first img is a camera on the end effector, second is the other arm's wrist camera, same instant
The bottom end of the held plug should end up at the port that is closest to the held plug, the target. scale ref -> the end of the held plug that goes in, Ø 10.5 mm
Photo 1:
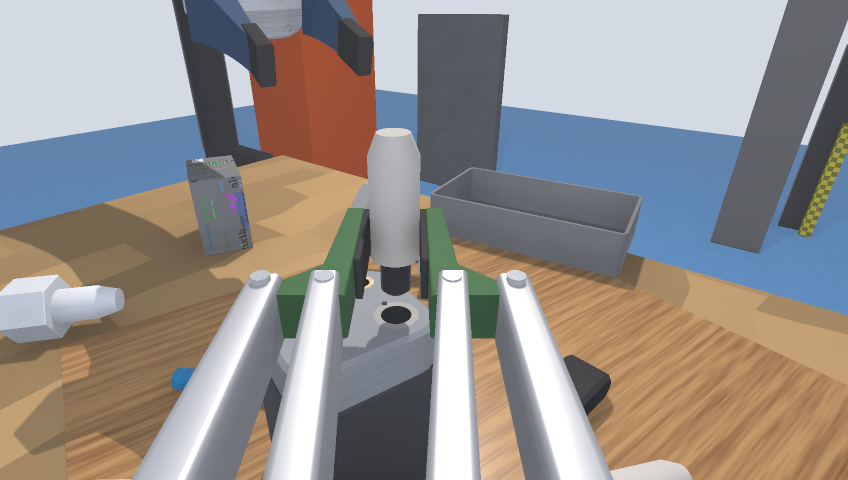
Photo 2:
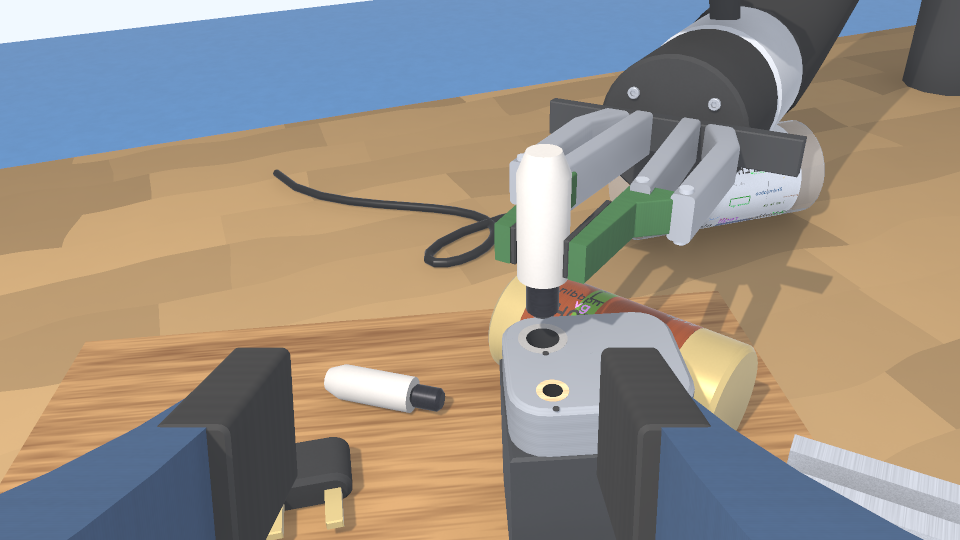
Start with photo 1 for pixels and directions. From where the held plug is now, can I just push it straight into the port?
Yes. It's lined up and straight, so guide it straight in.
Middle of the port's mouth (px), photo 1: [396, 314]
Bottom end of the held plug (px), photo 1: [396, 290]
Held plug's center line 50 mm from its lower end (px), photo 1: [393, 150]
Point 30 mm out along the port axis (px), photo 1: [394, 240]
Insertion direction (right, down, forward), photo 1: [0.00, 0.90, 0.44]
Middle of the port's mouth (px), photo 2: [542, 338]
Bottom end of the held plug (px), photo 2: [542, 312]
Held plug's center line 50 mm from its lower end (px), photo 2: [543, 168]
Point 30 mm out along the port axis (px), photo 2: [543, 260]
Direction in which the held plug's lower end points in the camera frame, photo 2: [0.03, 0.86, 0.52]
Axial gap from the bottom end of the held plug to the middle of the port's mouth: 10 mm
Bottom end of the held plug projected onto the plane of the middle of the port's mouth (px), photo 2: [542, 338]
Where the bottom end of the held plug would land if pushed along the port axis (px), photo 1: [396, 314]
